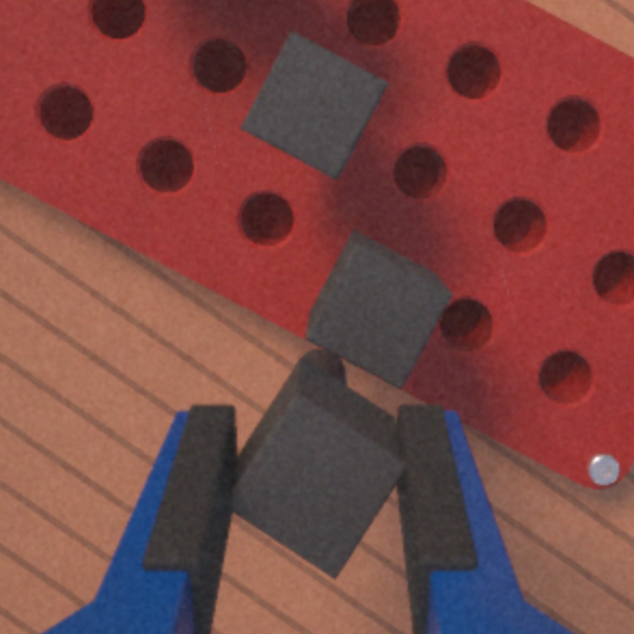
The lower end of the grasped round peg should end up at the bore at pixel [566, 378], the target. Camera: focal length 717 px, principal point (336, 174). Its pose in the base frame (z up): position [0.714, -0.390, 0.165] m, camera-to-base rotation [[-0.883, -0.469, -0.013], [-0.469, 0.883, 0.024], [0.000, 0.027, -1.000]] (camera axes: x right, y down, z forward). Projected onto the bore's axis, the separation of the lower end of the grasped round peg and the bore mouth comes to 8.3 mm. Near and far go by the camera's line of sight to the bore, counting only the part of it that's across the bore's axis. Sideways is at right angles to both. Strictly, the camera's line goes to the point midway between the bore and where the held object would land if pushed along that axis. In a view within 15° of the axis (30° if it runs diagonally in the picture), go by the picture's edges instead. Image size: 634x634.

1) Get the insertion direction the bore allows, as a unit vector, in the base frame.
[0.00, 0.00, -1.00]
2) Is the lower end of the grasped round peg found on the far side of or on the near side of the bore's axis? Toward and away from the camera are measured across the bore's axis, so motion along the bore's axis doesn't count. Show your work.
Tip at (319, 375), bore at (566, 378)
Gap along the axis ≈ 8.3 mm
Pushed straight in, it lands at (320, 363)
Its miss has a component of 122.9 px to the near side
Scale that way ≈ 4.67 px/mm
Offset = 122.9 / 4.67 = 26.3 mm
Answer: Near side
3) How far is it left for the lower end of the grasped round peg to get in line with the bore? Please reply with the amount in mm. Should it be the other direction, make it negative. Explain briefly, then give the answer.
Tip at (319, 375), bore at (566, 378)
Gap along the axis ≈ 8.3 mm
Pushed straight in, it lands at (320, 363)
Its miss has a component of 213.5 px left
Scale that way ≈ 4.7 px/mm
Offset = 213.5 / 4.7 = 45.4 mm
Answer: -45.4
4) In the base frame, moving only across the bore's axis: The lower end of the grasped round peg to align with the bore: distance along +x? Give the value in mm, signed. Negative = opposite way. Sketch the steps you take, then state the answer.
Move right ≈ 45.4 mm, along [-0.58, -0.81, 0.00]
Move to the far side ≈ 26.3 mm, along [-0.81, 0.58, 0.00]
x: 45.4 × -0.58 + 26.3 × -0.81 = -47.6 mm
Answer: -47.6
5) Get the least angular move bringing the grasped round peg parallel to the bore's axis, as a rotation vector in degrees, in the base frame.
[-3, -1, 0]
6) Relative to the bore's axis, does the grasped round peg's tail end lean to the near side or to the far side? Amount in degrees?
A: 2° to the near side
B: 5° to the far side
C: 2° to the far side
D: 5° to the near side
A
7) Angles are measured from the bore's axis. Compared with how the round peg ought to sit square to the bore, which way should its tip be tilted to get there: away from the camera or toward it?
Toward it
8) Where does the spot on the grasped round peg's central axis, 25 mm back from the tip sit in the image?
(318, 414)
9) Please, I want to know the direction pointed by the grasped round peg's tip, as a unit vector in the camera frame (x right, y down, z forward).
[-0.01, 0.02, 1.00]
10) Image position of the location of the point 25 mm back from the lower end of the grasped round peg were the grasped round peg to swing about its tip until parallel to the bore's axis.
(316, 421)
